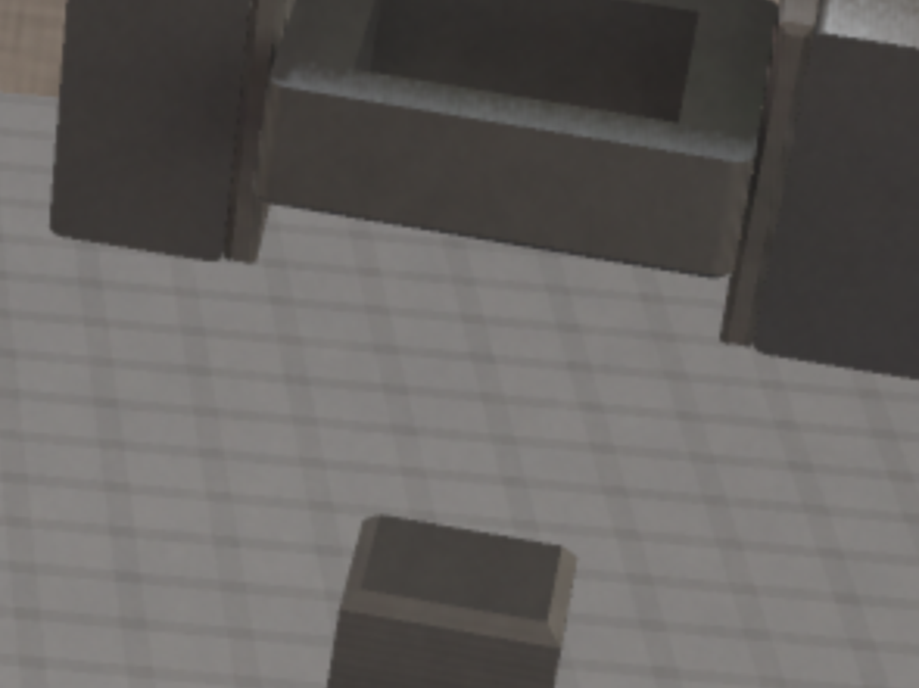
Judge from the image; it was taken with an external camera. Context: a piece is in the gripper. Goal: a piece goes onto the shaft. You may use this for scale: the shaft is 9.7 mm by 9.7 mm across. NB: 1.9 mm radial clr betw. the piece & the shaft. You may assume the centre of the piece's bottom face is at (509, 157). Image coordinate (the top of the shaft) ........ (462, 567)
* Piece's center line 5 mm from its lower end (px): (527, 48)
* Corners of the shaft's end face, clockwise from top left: (380, 514), (562, 545), (547, 622), (360, 589)
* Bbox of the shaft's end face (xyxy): [360, 514, 562, 622]
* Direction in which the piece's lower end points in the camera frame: [-0.09, 0.89, 0.44]
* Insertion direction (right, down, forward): [-0.09, 0.89, 0.44]
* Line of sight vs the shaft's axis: 65°
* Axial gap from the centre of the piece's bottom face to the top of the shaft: 20 mm
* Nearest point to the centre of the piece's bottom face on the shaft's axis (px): (533, 148)
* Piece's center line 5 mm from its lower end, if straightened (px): (527, 48)
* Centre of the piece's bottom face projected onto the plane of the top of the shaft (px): (439, 577)

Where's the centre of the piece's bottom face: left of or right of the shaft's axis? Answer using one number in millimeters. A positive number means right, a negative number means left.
-1

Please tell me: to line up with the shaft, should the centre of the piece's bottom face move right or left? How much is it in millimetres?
Right, 1 mm

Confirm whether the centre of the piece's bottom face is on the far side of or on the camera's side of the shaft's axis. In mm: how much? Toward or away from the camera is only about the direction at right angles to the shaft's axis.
Camera's side, 1 mm

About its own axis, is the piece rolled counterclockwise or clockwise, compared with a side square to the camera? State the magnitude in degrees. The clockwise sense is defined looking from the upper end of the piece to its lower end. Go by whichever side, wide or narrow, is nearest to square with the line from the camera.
Clockwise, 2°
